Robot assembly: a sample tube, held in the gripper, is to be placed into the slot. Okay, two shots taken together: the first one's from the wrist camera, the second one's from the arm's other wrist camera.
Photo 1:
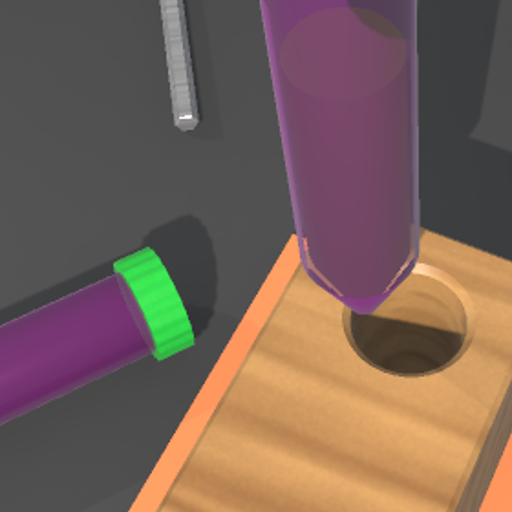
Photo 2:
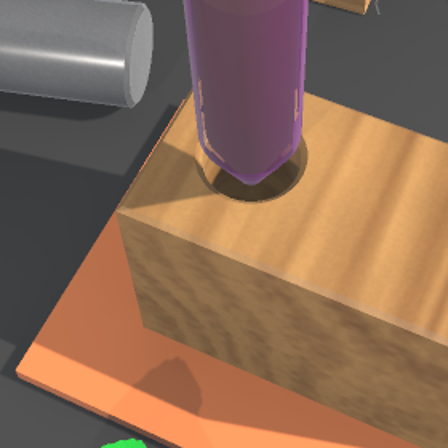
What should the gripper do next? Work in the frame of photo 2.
Tilt the sample tube's top 3° further from the camera, pivoting on its tip. Move the sample tube 6.7 mm further from the camera. Then guide it straight in.

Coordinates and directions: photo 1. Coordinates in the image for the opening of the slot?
[409, 317]

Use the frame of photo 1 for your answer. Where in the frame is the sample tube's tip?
[364, 302]

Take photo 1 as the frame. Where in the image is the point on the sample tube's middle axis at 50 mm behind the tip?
[344, 68]

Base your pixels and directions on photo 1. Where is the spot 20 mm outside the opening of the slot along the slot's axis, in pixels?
[415, 240]

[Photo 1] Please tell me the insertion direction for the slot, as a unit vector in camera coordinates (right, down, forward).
[-0.01, 0.58, 0.82]

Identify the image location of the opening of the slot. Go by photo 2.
[251, 155]

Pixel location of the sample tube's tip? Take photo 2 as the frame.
[251, 174]

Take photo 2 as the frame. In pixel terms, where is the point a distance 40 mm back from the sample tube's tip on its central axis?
[246, 31]

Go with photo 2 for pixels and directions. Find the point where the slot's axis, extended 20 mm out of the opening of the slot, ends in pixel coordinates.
[248, 85]

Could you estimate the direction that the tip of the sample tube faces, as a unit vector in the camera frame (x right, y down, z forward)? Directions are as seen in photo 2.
[-0.01, 0.52, 0.85]

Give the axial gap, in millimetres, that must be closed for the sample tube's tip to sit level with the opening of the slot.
4.4 mm

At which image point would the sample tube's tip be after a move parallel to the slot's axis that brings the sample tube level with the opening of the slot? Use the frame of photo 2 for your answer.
[251, 188]

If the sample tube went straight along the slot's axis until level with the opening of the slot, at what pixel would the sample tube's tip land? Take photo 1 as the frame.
[363, 318]
